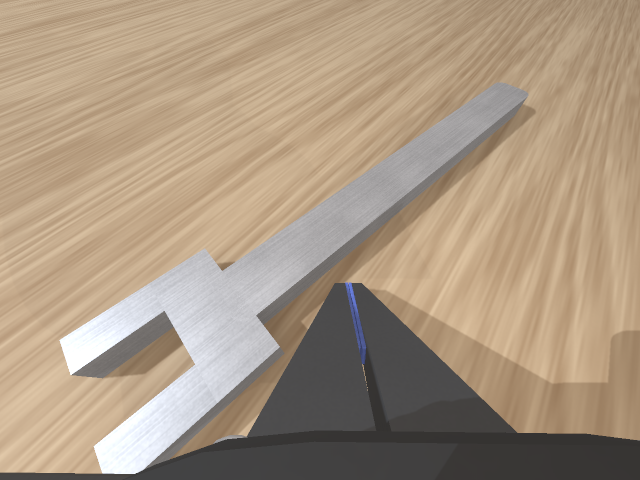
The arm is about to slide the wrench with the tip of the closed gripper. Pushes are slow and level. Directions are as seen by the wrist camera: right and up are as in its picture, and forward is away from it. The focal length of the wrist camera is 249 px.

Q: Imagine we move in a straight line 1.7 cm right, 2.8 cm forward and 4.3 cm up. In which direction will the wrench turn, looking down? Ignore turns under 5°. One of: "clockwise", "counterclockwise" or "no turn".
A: no turn

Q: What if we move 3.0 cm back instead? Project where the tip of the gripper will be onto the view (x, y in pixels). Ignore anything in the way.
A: [361, 313]

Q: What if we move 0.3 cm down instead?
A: [347, 295]
